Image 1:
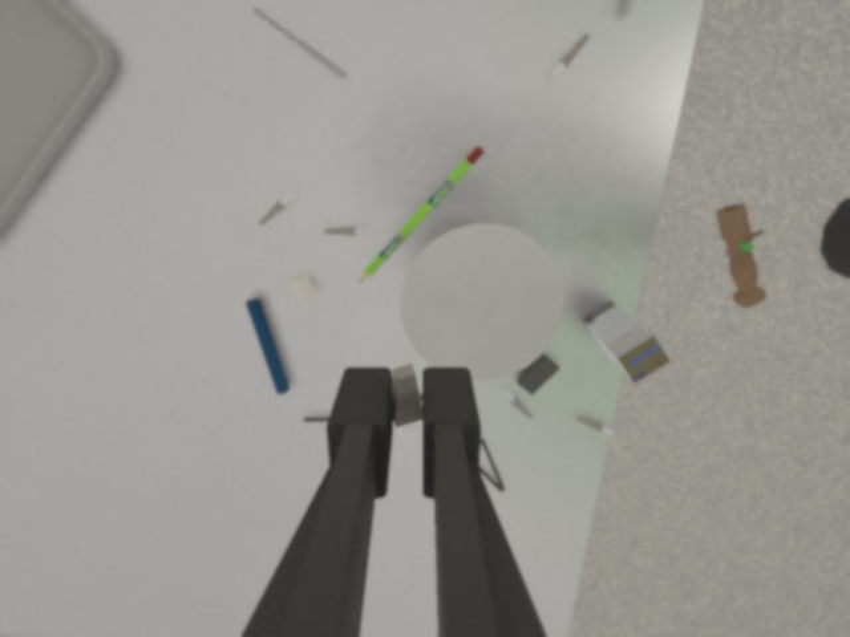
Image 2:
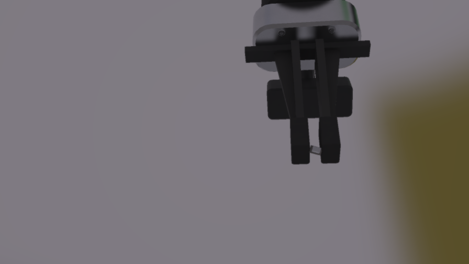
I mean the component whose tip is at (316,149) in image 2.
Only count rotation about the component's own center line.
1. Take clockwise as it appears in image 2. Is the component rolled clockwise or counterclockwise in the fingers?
clockwise
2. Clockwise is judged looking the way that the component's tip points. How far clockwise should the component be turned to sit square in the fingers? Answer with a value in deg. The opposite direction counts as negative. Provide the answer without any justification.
17.5
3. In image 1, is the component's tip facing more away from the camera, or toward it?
away
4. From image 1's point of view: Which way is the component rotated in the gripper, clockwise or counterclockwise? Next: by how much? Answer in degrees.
counterclockwise, 17.5°
